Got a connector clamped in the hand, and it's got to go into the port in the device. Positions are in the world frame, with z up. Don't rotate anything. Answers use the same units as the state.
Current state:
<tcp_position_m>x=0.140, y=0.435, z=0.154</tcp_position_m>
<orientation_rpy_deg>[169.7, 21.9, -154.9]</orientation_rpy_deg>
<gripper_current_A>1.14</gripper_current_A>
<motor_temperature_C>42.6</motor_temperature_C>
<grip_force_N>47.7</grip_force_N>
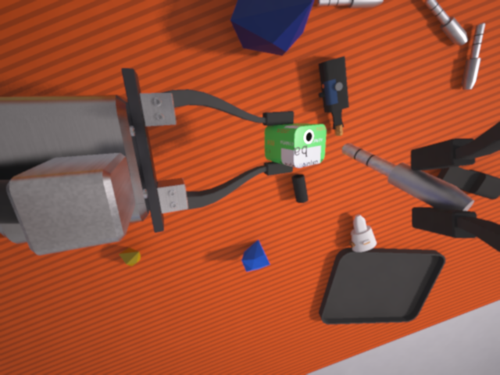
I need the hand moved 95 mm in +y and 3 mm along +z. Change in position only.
x=0.000, y=0.095, z=0.003
